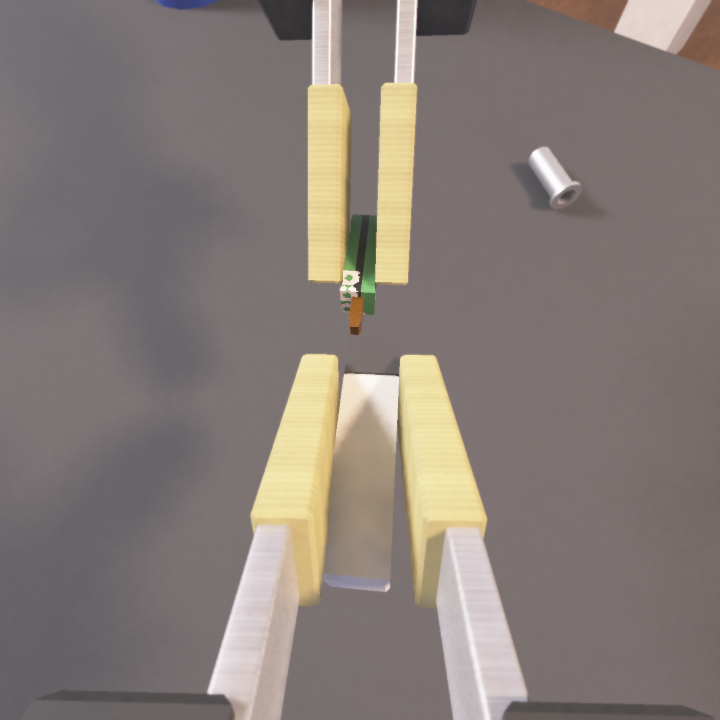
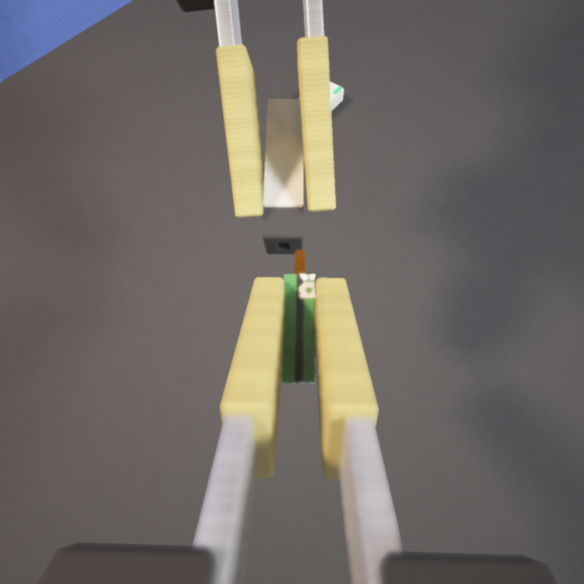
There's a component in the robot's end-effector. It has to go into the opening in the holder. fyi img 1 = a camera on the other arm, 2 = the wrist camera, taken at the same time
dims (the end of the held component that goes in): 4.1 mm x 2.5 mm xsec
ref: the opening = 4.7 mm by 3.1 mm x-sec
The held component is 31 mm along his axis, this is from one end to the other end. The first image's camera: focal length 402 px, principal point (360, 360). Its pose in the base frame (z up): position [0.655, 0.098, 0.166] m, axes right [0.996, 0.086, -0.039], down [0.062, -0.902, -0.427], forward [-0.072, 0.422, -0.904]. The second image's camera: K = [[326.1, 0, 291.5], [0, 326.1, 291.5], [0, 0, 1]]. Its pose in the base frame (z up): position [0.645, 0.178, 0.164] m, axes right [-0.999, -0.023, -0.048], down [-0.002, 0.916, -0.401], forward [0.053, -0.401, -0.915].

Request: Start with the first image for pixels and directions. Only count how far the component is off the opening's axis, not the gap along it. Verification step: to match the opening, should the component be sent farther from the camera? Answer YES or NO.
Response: YES
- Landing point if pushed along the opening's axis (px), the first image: (352, 342)
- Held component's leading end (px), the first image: (354, 330)
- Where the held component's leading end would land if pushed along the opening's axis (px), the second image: (300, 241)
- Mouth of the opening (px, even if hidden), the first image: (375, 354)
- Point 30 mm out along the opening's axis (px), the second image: (280, 365)
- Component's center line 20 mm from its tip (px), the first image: (362, 259)
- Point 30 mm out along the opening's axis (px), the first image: (384, 254)
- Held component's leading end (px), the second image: (300, 252)
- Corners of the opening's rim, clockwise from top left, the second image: (276, 242), (289, 243), (289, 250), (278, 250)
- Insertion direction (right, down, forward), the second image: [0.02, -0.97, 0.25]
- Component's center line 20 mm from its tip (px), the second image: (299, 333)
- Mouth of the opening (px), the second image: (283, 246)
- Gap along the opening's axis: 2.9 mm
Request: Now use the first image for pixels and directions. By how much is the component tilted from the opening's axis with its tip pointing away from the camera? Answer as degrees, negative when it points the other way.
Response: +3
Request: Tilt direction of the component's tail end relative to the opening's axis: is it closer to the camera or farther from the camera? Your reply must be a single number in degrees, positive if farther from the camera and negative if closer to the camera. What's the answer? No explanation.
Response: -3
